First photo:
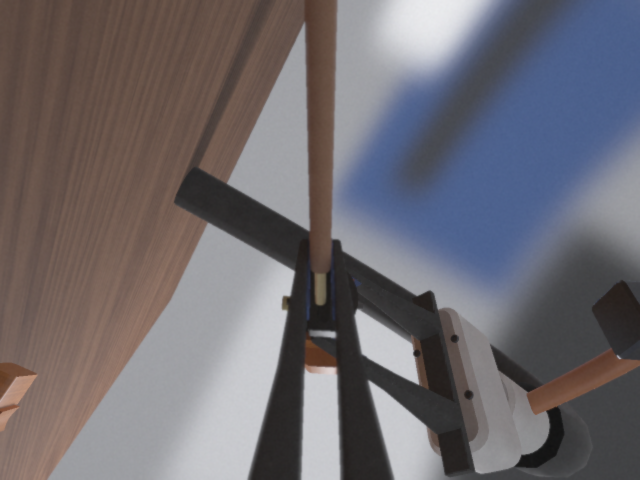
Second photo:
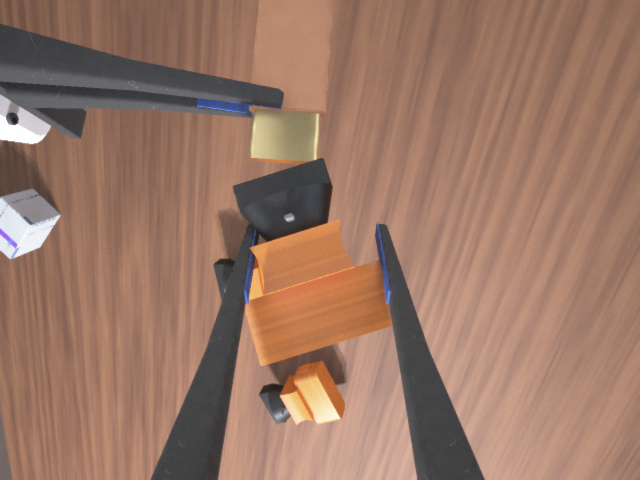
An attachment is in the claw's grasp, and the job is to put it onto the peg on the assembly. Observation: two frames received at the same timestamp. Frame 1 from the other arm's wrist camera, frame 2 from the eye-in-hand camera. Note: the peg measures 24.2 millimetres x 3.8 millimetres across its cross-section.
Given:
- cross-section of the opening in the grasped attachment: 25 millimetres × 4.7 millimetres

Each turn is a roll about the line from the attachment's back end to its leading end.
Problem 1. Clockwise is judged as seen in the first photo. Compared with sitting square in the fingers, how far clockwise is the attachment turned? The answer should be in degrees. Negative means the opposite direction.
4

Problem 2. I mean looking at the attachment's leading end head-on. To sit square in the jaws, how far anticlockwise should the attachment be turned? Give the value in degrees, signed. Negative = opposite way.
4

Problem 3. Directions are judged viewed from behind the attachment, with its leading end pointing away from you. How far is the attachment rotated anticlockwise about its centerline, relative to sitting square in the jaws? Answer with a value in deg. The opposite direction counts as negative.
4

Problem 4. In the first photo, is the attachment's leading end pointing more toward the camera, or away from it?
toward

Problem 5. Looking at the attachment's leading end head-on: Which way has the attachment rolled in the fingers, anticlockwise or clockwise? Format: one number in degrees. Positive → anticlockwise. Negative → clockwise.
-4
